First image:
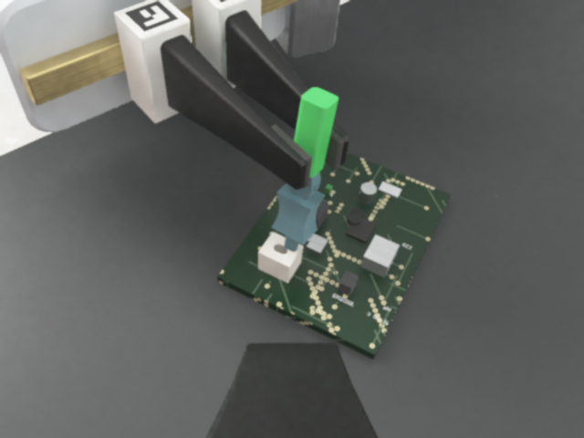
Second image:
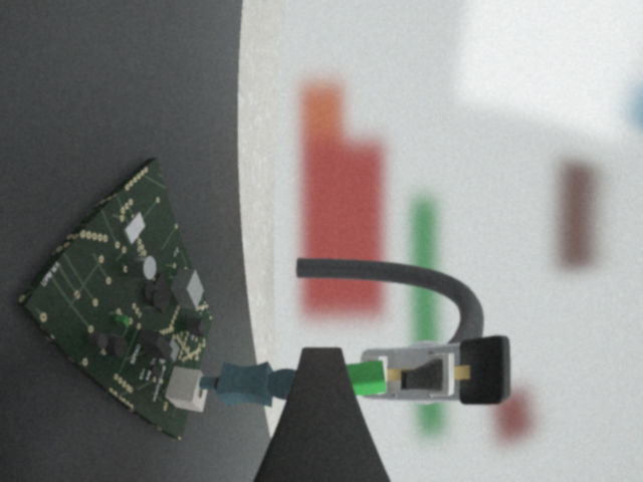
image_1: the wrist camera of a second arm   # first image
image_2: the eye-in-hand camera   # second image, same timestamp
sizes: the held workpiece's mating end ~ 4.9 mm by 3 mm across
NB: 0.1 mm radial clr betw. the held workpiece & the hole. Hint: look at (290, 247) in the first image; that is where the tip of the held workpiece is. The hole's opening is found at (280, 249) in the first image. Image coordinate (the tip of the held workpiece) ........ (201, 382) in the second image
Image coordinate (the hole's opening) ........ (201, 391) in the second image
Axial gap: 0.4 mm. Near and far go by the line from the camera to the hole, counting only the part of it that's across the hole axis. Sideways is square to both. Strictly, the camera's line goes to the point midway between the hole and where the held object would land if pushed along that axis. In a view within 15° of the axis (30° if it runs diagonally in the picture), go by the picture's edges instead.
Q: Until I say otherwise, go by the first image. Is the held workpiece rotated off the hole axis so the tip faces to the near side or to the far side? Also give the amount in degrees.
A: Near side, 9°

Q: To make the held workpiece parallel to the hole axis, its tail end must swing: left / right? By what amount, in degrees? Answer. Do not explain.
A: Left, 4°

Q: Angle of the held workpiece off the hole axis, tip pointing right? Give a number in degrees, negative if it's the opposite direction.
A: -4

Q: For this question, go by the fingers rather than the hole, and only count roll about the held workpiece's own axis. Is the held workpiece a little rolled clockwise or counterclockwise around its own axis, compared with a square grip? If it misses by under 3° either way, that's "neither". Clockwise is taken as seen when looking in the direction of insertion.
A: Counterclockwise

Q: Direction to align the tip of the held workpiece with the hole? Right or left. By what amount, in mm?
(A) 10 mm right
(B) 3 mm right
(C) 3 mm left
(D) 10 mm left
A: C

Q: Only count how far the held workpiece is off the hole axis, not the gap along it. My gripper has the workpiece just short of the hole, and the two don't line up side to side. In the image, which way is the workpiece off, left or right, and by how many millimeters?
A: Right, 3 mm
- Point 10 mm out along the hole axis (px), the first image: (282, 231)
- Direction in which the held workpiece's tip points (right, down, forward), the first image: [-0.14, 0.72, 0.68]
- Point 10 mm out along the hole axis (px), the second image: (228, 395)
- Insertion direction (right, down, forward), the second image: [-1.00, 0.00, 0.00]
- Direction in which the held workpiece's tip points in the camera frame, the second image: [-0.99, 0.13, 0.10]
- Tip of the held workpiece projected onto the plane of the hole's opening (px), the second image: (200, 382)
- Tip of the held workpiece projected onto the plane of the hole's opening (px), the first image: (290, 248)
